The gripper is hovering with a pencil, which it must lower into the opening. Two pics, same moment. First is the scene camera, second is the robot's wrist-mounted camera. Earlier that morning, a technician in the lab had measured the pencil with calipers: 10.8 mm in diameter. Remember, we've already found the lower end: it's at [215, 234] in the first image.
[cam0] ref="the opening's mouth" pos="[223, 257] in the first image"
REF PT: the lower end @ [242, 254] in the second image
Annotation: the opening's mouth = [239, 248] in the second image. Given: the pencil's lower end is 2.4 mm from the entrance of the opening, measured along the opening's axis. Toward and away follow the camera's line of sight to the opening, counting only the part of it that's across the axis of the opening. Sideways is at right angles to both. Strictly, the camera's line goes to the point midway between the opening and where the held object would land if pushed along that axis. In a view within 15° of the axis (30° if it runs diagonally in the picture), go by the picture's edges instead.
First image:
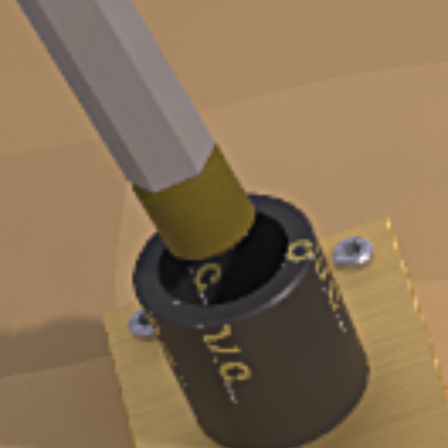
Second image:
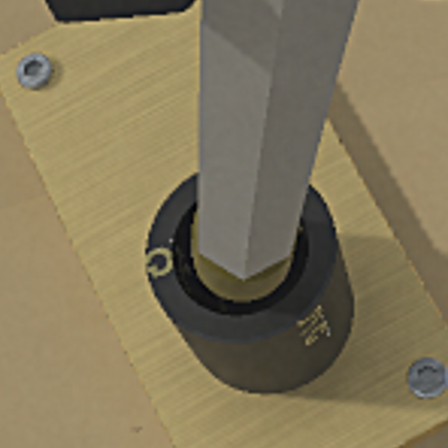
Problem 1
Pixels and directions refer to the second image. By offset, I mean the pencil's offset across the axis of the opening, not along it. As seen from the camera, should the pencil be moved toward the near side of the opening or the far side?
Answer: far
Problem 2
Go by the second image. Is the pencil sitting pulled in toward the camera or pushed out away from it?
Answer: Pulled in toward the camera, 2 mm.
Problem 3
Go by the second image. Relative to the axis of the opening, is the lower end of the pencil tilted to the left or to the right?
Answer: left
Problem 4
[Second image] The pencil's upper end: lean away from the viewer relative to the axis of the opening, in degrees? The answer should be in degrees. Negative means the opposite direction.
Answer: -9
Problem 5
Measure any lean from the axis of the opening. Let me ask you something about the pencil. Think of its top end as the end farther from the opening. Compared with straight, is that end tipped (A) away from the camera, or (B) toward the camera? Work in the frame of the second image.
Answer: B
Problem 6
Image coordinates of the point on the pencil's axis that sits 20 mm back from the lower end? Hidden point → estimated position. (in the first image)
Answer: [138, 107]
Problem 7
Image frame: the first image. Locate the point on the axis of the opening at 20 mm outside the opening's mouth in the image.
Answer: [170, 140]
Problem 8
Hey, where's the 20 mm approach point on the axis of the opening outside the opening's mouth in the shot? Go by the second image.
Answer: [209, 181]
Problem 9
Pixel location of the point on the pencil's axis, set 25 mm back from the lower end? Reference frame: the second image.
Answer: [249, 191]
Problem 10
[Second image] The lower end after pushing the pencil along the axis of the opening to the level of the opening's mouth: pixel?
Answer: [245, 261]
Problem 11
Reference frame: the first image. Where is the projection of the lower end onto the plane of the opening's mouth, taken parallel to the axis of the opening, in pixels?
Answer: [221, 247]
